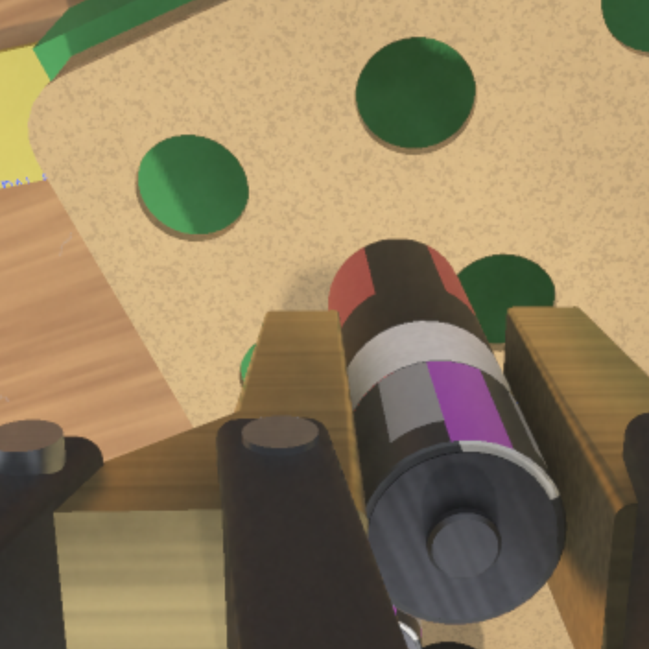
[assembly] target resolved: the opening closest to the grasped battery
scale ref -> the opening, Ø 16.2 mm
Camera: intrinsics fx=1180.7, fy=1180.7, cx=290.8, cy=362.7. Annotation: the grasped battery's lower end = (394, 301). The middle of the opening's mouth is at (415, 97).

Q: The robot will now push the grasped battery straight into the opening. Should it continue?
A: Not yet. Tilt the grasped battery's back end 5° to the left and 9° further from the camera, pivoting on its leading end. Move the grasped battery 3.2 mm to the right and 8.3 mm nearer to the camera. Then push it straight in.
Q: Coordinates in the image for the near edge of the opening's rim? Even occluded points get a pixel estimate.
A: (414, 37)
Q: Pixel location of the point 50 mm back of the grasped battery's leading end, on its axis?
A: (462, 538)
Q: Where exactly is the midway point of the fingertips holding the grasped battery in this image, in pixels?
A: (420, 388)
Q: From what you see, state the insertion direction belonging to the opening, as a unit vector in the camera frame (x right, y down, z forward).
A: [0.07, -0.52, 0.85]
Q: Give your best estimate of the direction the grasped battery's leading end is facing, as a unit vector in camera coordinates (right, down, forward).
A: [-0.01, -0.37, 0.93]
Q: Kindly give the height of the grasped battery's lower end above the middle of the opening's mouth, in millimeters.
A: 42.1 mm
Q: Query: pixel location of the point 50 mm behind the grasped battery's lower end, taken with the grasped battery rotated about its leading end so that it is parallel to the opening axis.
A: (397, 635)
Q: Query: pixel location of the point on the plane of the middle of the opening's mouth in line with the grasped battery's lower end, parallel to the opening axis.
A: (393, 157)
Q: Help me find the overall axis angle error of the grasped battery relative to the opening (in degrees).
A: 11°
